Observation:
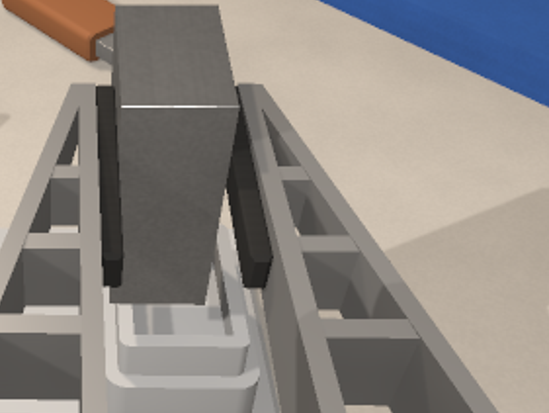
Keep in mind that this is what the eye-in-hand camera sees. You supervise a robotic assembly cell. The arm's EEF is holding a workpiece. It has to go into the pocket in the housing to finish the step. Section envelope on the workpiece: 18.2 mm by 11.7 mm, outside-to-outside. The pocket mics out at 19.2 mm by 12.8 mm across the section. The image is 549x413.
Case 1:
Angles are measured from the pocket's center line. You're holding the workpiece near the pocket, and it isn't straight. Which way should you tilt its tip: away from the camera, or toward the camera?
toward

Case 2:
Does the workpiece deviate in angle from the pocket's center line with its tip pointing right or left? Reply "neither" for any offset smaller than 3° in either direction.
neither

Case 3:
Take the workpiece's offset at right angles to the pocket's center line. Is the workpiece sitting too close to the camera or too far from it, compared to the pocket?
Too close

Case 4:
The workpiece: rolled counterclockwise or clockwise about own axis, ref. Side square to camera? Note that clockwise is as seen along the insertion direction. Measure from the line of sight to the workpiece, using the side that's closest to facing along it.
Counterclockwise

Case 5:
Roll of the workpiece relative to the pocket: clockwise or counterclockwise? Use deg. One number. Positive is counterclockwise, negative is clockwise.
0

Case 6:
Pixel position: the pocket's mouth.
[177, 280]

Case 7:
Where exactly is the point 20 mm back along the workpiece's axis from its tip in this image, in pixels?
[164, 134]

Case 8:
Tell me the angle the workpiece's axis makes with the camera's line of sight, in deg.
42

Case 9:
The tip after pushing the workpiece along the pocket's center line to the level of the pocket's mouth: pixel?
[149, 288]

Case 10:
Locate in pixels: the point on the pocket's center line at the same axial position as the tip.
[181, 241]

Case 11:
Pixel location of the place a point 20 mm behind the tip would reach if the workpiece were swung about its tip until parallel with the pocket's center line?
[162, 126]

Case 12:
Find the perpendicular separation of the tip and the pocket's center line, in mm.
4.2
